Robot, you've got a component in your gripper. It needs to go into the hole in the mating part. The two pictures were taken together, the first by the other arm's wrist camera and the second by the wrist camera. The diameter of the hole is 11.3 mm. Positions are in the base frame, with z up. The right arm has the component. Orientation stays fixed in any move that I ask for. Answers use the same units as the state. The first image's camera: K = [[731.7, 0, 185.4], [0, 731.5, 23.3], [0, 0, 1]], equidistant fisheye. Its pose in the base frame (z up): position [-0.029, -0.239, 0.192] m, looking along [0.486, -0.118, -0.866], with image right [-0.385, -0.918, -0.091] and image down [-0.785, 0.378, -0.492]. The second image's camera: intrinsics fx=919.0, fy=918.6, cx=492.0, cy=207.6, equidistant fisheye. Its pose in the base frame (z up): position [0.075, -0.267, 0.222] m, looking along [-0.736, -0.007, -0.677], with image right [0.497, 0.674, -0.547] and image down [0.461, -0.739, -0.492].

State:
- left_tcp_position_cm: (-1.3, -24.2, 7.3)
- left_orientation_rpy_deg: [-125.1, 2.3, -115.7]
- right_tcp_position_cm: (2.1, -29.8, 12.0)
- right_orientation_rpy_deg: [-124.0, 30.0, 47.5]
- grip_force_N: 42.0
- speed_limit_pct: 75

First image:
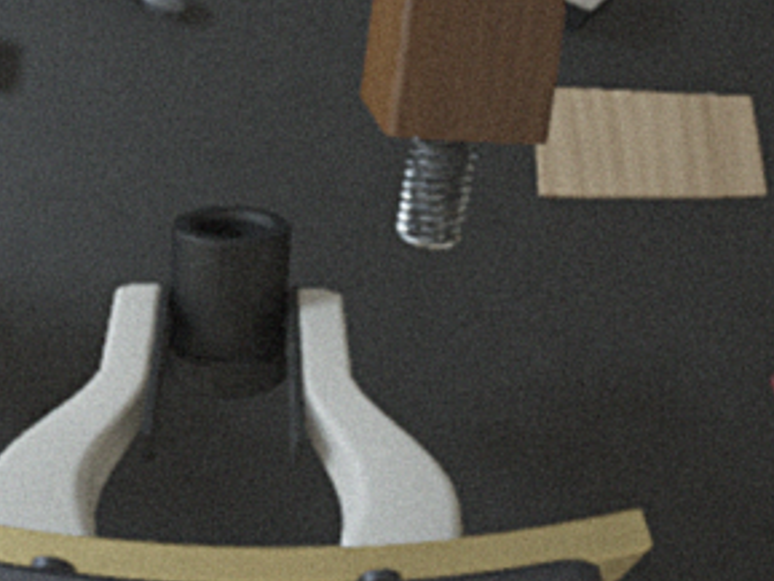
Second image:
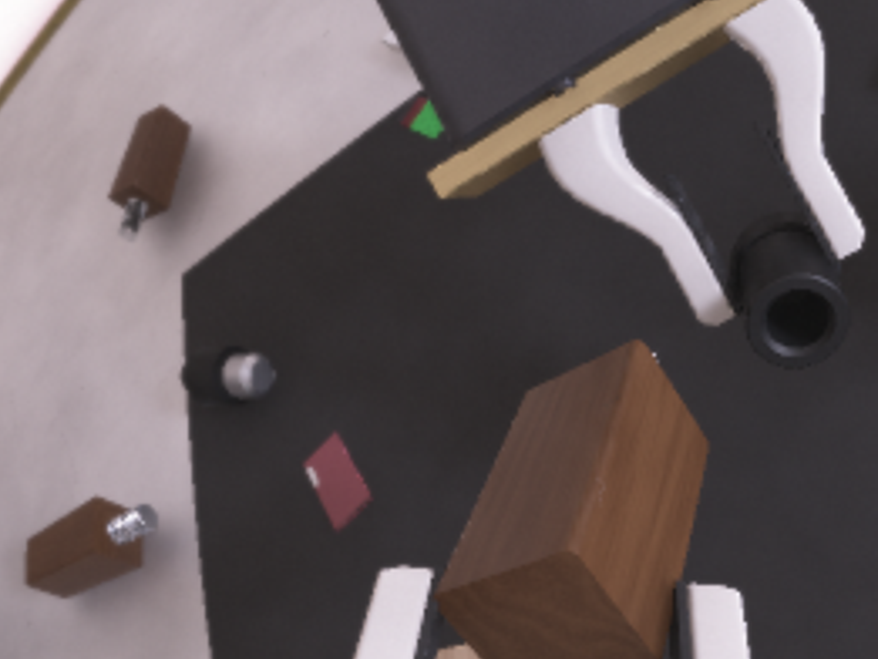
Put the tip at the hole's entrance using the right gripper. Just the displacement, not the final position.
(1.6, 2.5, -0.6)
